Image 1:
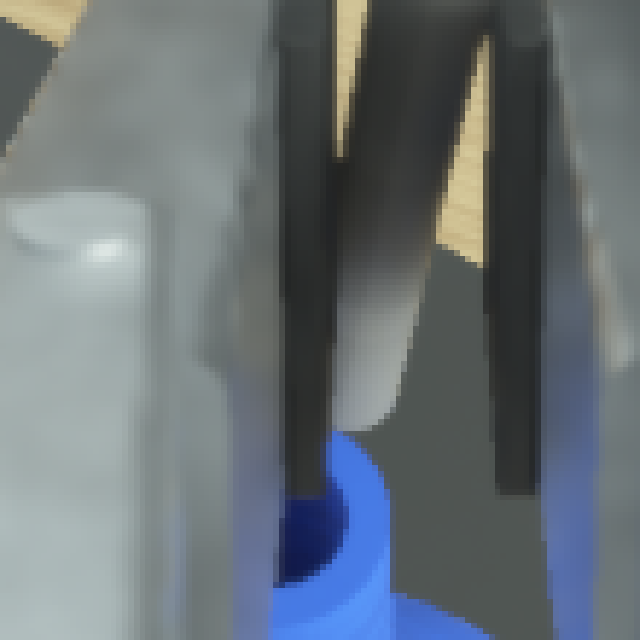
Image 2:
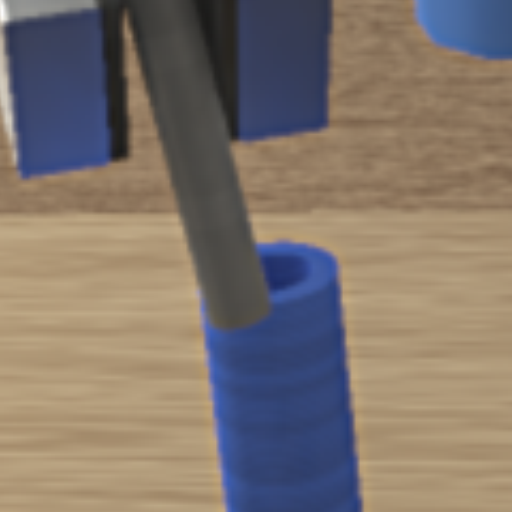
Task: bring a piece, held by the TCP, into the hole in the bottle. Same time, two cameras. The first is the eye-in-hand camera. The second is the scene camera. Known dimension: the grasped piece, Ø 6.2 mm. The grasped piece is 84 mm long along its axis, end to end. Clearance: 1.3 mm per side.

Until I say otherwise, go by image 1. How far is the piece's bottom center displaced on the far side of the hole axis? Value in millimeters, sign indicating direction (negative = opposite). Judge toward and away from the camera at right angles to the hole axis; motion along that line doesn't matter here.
+8.4
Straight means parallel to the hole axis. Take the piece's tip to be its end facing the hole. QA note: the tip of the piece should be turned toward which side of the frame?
Right
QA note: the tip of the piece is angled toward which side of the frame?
Left
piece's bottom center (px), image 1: (348, 385)
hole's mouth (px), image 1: (275, 519)
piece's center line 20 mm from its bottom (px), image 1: (385, 207)
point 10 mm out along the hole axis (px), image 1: (268, 437)
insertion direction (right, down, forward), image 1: [0.00, 0.65, 0.76]
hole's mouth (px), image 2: (268, 272)
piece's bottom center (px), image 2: (239, 313)
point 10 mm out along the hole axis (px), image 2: (257, 179)
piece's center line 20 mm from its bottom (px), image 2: (190, 124)
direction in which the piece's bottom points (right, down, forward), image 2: [0.19, 0.90, 0.40]
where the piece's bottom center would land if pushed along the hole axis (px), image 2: (240, 318)
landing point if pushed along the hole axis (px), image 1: (348, 390)
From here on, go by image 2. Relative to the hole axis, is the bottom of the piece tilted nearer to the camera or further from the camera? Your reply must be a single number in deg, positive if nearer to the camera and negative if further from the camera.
-1
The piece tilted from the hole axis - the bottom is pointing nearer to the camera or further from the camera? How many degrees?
1° further
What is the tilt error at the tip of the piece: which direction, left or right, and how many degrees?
Right, 7°
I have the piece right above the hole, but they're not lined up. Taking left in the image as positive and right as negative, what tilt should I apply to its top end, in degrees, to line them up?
-7°
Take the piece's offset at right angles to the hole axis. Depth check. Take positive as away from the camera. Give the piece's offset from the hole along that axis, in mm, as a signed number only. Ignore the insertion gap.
-9.2
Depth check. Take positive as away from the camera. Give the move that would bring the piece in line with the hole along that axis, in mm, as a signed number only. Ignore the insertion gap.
+9.2
